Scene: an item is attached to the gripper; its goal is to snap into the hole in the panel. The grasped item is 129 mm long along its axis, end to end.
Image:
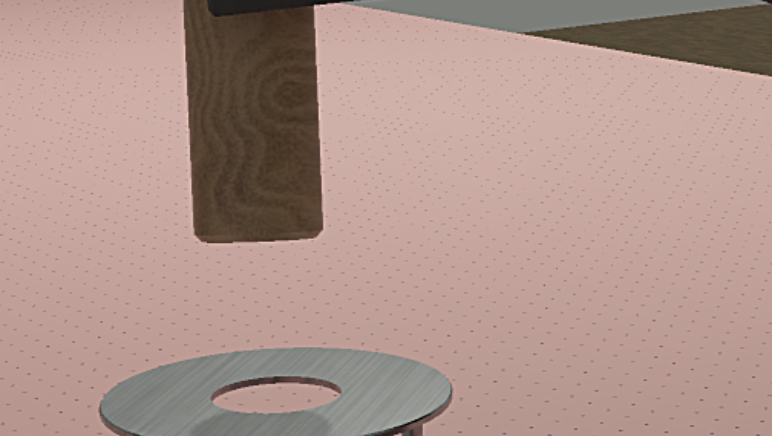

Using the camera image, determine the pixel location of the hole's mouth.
(276, 394)
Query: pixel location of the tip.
(259, 239)
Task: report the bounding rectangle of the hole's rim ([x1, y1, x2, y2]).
[210, 376, 340, 413]
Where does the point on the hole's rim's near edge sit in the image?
(277, 413)
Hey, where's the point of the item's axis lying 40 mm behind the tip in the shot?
(251, 58)
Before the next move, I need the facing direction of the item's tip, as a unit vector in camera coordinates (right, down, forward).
[0.04, 1.00, 0.08]
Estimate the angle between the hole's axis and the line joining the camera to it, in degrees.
74 degrees
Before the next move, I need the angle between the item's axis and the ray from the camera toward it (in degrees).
88 degrees
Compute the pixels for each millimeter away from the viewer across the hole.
1.2
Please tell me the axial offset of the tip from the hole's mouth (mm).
34.8 mm
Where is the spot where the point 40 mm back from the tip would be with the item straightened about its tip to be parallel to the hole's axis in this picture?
(249, 60)
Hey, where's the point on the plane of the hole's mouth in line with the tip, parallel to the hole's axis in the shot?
(267, 390)
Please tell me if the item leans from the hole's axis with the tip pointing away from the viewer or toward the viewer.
toward
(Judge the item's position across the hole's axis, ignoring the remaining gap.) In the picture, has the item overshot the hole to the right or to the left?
It has overshot to the left.
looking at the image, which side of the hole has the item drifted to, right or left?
left
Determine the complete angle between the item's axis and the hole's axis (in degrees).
10 degrees
